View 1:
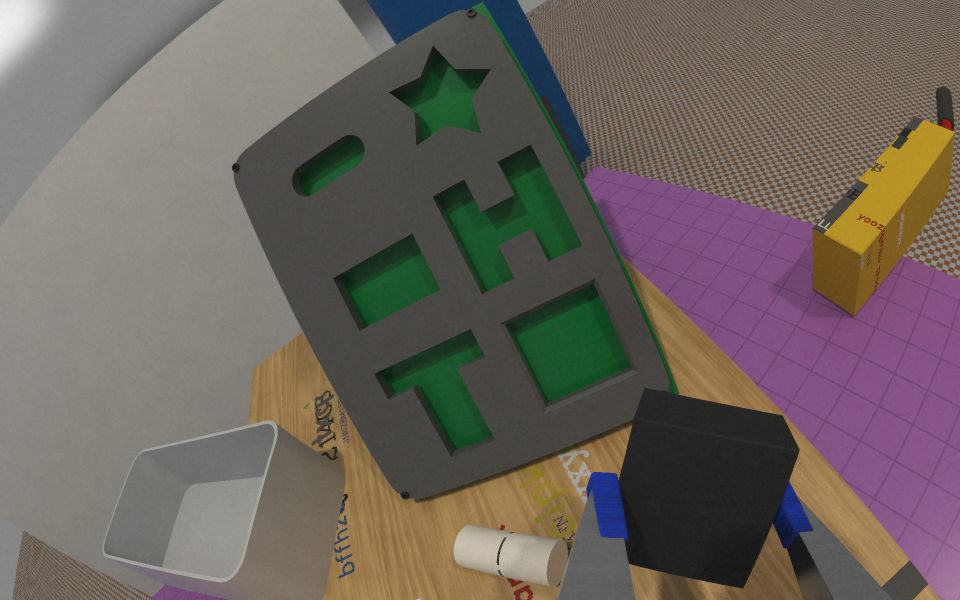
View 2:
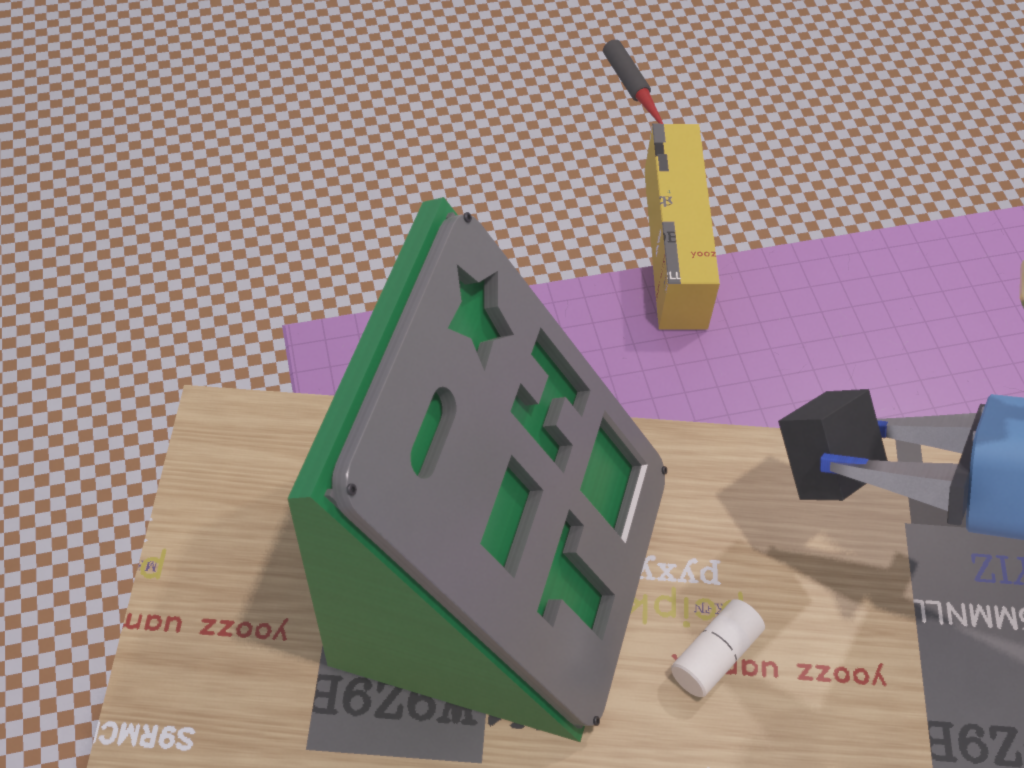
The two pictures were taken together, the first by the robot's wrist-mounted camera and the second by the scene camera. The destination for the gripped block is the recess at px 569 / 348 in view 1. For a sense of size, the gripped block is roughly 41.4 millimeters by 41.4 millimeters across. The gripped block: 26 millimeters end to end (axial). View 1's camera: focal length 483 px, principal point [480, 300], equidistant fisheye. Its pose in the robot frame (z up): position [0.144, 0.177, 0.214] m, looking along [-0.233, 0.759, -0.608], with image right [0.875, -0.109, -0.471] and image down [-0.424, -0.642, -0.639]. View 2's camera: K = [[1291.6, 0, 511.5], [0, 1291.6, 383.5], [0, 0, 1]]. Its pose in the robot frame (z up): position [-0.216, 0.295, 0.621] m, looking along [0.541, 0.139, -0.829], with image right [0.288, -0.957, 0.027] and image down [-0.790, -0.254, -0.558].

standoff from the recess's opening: 92.2 mm
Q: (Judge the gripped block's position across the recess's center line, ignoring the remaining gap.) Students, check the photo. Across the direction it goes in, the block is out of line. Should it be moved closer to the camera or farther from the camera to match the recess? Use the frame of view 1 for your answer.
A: Closer
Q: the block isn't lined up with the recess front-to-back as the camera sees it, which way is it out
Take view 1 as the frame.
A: back, away from the camera
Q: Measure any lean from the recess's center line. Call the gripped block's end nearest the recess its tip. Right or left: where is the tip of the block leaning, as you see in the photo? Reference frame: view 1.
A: right
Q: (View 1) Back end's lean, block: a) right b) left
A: b
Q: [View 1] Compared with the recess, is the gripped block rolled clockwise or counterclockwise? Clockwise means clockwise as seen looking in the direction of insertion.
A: clockwise
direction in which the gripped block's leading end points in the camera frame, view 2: [-0.64, 0.05, 0.77]
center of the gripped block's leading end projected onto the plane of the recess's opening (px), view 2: [650, 457]
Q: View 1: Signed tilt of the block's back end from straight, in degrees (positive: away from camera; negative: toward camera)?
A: -9°
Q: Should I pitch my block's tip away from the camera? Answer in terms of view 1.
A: No.
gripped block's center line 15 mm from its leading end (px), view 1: [695, 490]
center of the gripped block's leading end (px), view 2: [812, 444]
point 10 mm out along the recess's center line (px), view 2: [631, 475]
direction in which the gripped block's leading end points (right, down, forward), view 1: [0.41, -0.10, 0.91]
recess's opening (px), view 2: [615, 476]
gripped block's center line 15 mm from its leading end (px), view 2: [837, 444]
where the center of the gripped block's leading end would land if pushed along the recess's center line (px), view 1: [648, 369]
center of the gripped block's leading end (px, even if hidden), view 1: [696, 467]
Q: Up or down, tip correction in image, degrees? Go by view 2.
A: Down 3°
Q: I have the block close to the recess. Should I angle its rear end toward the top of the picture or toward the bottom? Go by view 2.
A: Top
